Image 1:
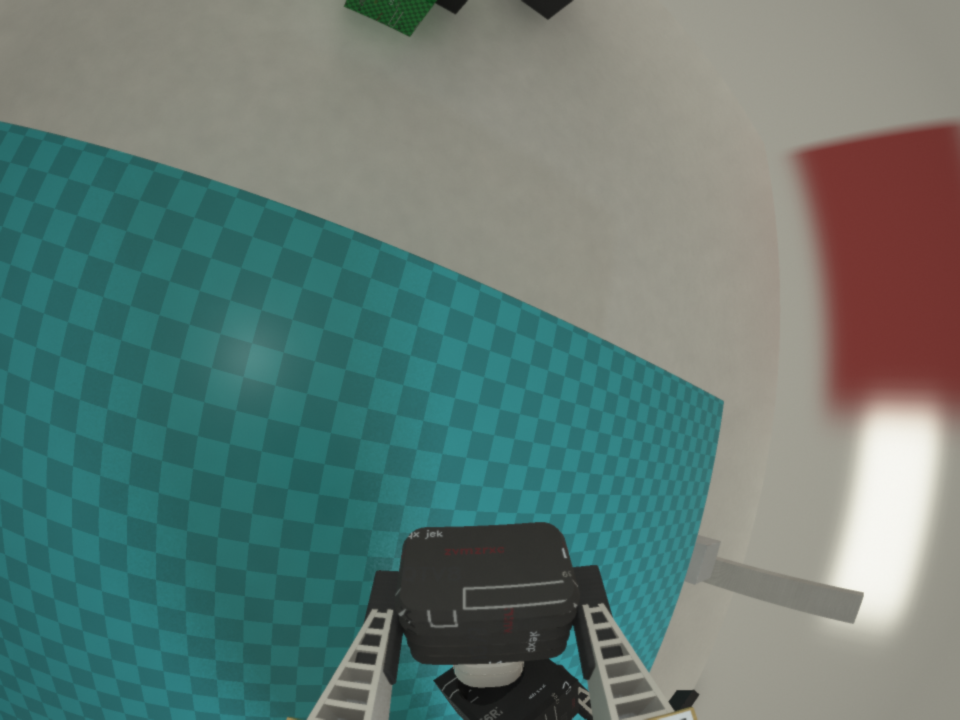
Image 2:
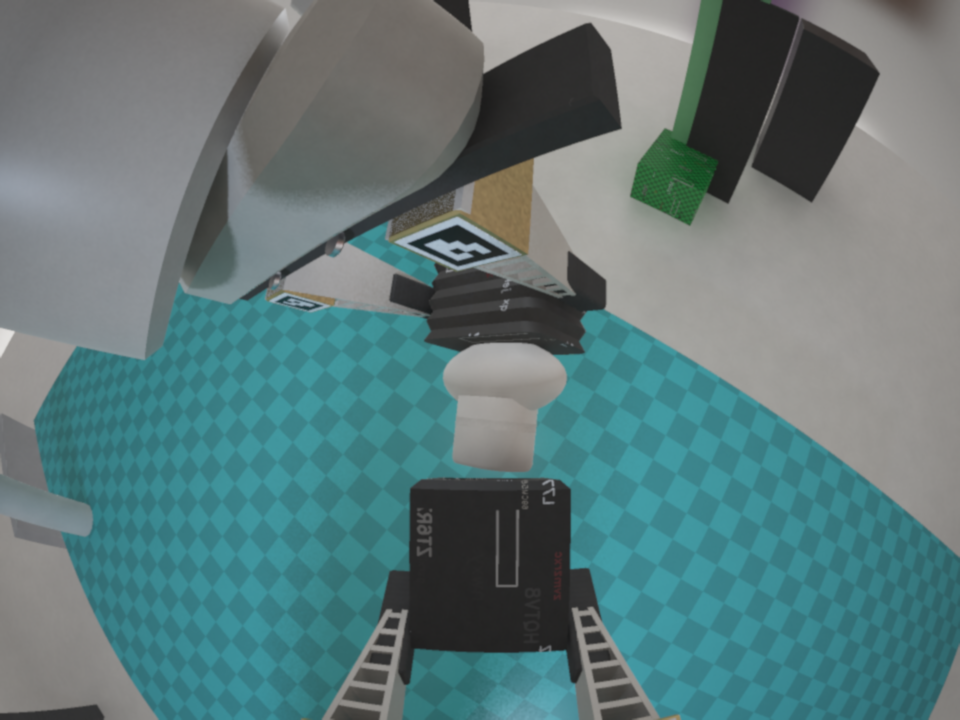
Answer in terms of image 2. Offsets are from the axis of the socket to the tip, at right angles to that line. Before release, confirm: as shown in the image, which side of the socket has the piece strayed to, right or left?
Right
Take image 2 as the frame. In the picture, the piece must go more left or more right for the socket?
More left
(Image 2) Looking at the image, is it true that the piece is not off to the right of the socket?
No
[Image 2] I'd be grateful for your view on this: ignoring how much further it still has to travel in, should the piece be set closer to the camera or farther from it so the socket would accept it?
closer
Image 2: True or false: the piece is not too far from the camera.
False
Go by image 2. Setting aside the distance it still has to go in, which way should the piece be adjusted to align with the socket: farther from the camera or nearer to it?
Nearer
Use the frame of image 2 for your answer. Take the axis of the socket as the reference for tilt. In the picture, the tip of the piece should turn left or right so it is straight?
right
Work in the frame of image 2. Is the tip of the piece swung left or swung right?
It's swung left.
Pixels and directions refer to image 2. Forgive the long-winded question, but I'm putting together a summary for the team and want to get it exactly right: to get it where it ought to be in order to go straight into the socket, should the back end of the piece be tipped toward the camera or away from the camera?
Away
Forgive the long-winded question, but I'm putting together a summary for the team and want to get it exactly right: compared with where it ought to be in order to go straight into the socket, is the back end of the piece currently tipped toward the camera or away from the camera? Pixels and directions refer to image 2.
Toward
